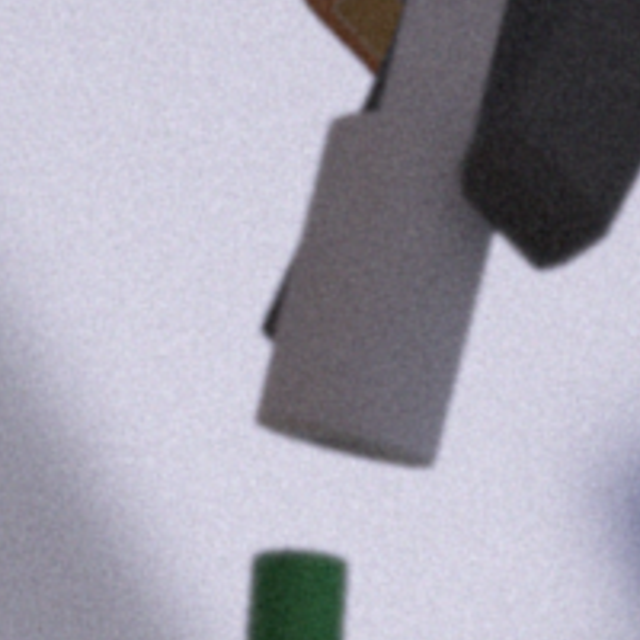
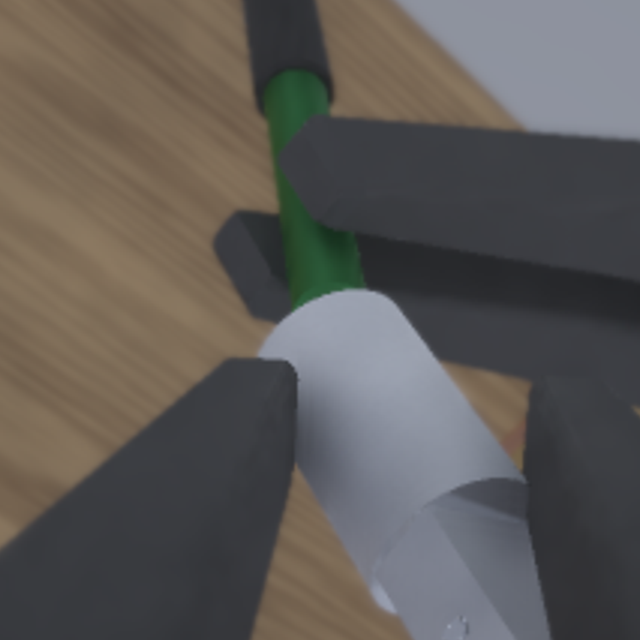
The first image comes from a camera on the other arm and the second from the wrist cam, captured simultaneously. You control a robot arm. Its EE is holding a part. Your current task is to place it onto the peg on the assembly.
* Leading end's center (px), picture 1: (343, 446)
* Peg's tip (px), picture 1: (300, 562)
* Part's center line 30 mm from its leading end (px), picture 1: (437, 77)
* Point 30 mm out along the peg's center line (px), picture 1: (326, 203)
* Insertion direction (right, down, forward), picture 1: [-0.07, 0.97, -0.23]
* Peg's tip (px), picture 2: (331, 312)
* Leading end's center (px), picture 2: (329, 355)
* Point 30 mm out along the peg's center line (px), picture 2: (371, 552)
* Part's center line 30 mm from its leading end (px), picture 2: (494, 605)
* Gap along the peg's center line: 11.0 mm
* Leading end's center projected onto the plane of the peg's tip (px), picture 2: (316, 277)
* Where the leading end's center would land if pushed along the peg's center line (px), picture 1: (334, 578)
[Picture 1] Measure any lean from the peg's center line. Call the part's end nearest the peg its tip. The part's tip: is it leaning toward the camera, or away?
away
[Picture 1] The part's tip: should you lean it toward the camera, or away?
toward
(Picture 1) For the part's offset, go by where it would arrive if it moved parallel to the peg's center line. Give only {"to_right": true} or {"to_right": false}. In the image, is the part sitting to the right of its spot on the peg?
{"to_right": true}
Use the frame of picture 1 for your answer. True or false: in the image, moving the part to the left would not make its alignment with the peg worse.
True
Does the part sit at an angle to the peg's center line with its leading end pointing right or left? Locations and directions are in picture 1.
Left
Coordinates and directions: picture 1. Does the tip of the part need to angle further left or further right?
Further right
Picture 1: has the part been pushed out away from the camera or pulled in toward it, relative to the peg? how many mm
pushed out away from the camera, 3.8 mm
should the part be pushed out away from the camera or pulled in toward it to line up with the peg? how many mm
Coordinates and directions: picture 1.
pulled in toward the camera, 3.8 mm
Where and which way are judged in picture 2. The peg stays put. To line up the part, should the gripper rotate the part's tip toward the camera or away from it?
Rotate the tip 3° away from the camera.
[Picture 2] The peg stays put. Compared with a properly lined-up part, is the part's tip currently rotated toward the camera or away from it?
The tip is rotated 3° toward the camera.
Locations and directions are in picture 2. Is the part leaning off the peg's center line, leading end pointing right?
No
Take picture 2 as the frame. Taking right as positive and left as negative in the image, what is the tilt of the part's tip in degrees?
-18°
